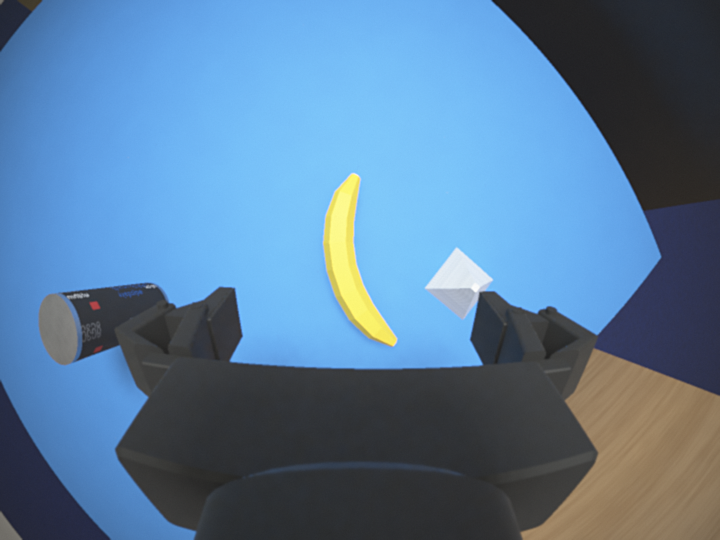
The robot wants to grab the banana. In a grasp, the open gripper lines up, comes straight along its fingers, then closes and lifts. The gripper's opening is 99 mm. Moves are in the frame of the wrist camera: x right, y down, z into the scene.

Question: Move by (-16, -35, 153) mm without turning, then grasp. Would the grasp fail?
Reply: No
